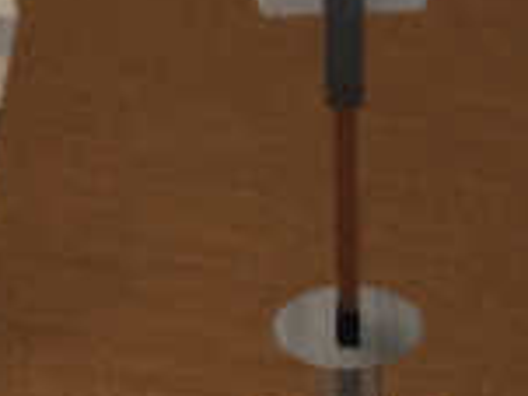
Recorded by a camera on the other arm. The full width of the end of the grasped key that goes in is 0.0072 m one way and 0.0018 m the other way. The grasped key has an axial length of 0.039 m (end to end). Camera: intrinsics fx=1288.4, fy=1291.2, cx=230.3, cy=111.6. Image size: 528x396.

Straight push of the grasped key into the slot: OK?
Yes. It's lined up and straight, so slide it straight in.

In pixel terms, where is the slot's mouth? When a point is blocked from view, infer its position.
[348, 325]

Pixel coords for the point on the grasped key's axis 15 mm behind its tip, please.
[344, 150]

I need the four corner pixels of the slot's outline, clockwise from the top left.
[335, 303], [358, 303], [361, 349], [336, 349]

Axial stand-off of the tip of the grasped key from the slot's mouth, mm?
2.0 mm

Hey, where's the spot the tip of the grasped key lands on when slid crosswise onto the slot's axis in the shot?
[347, 306]

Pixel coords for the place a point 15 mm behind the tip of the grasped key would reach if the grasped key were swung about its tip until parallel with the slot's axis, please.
[344, 150]

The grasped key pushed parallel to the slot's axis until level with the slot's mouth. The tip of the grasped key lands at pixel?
[348, 325]
